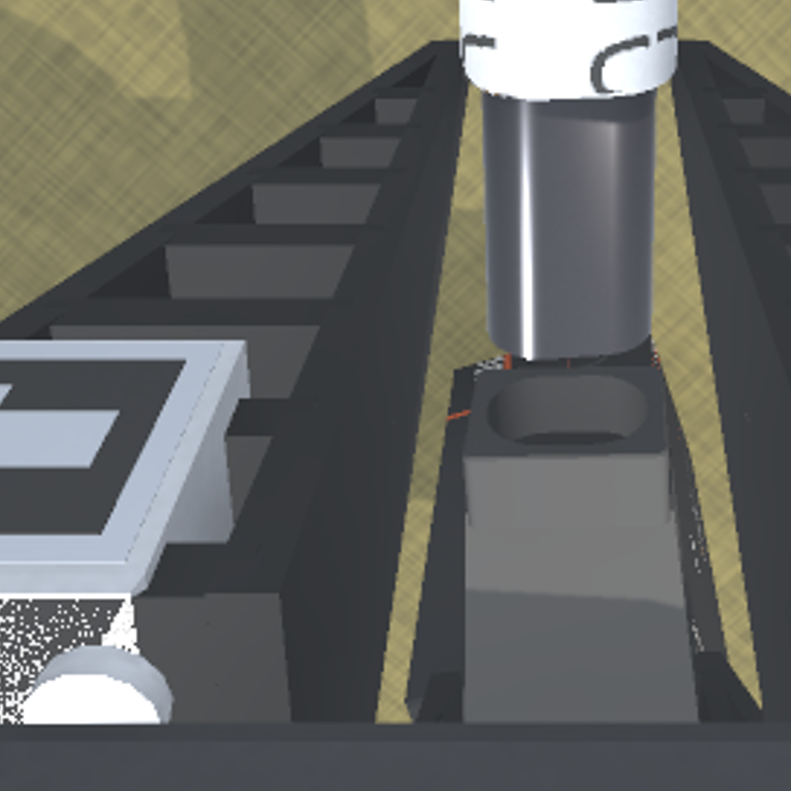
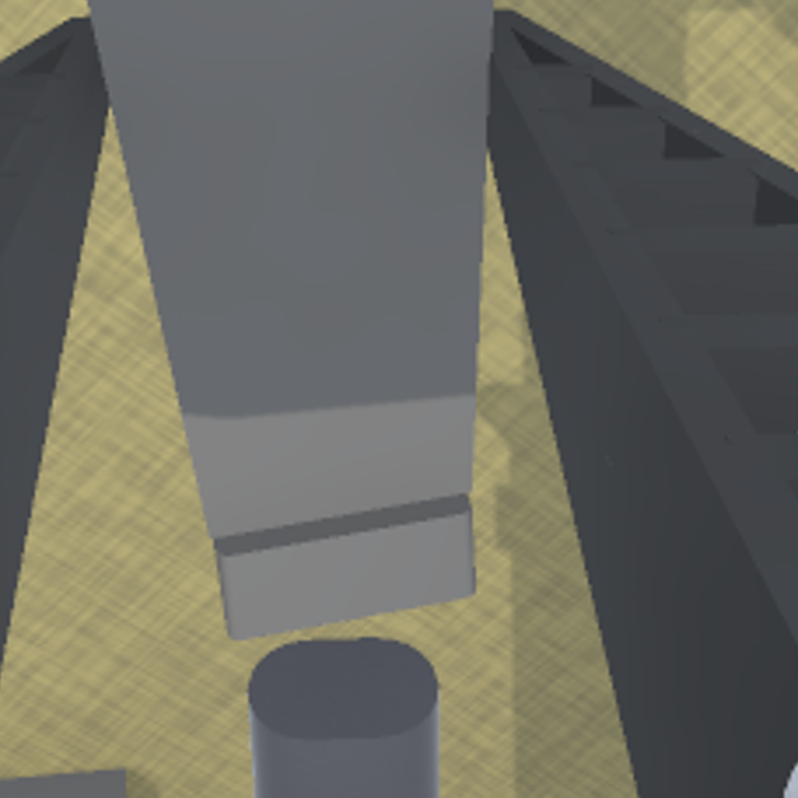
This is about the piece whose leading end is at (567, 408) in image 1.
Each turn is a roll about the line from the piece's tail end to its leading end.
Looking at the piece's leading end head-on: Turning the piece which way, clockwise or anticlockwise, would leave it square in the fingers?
anticlockwise

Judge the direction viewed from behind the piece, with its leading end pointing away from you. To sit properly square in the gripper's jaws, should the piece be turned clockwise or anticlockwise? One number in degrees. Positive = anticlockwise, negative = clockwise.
-9

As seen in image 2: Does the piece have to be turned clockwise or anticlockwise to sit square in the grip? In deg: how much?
9° clockwise
